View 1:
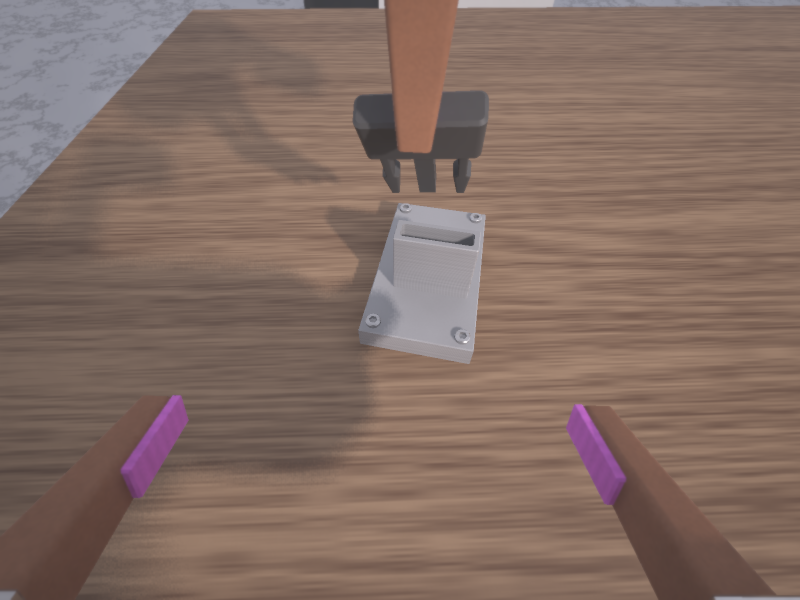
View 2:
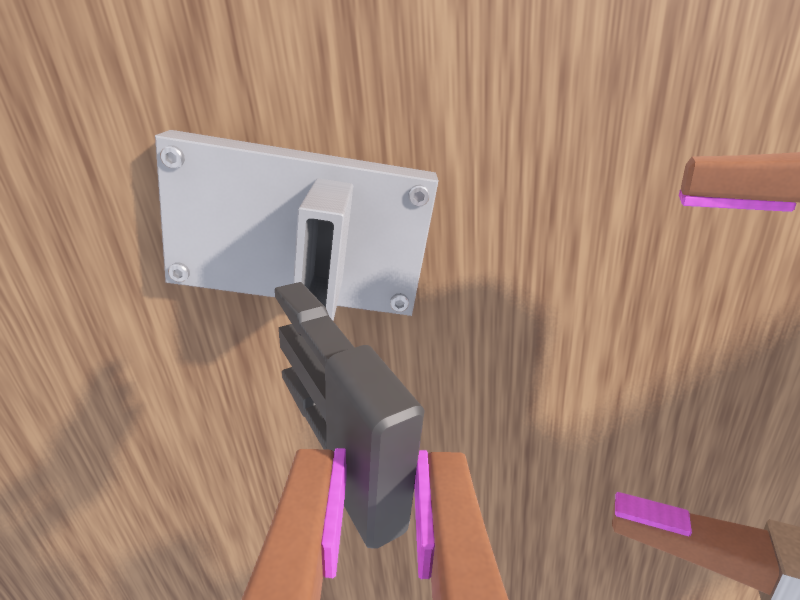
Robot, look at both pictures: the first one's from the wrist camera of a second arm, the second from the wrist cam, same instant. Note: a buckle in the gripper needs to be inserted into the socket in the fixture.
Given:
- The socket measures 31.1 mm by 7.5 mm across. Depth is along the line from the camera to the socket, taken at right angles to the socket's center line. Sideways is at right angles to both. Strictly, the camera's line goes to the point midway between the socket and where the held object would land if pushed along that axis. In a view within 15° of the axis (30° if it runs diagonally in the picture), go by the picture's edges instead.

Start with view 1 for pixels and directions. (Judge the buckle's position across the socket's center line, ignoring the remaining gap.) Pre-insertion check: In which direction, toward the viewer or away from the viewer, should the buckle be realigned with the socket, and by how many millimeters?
Toward the viewer, 2.5 mm
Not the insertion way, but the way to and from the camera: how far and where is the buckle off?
2.5 mm too far from the camera
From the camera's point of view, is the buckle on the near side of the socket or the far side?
The far side.
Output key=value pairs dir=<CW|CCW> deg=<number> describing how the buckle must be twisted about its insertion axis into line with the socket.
dir=CW deg=7
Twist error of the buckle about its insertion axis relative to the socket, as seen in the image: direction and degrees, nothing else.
counterclockwise 7°
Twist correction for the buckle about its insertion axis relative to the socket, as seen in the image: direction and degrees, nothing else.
clockwise 7°
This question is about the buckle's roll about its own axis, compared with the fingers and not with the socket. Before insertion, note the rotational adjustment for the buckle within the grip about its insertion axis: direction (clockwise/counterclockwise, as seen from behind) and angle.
Counterclockwise, 2°
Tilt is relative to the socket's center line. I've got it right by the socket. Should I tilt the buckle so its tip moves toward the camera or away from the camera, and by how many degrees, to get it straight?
Tip toward the camera, 31°
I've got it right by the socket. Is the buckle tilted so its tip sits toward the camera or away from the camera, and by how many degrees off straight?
Tip away from the camera, 31°
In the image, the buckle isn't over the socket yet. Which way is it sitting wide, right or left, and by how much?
Left, 5.7 mm
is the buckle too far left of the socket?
yes
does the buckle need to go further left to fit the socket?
no
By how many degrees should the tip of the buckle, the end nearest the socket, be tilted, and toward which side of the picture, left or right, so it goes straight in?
4° to the left
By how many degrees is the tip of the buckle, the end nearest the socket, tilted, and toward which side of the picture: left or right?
4° to the right
